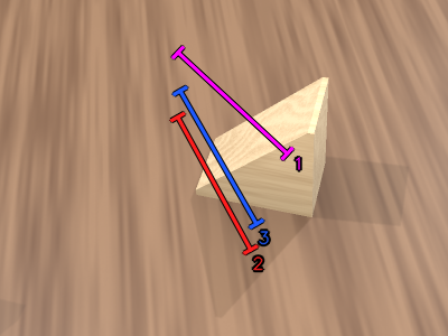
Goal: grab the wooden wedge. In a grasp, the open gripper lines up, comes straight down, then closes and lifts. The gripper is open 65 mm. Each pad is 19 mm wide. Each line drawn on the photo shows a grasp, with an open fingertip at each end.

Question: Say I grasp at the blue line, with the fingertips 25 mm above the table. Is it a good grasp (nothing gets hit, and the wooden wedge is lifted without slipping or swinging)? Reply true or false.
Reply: false
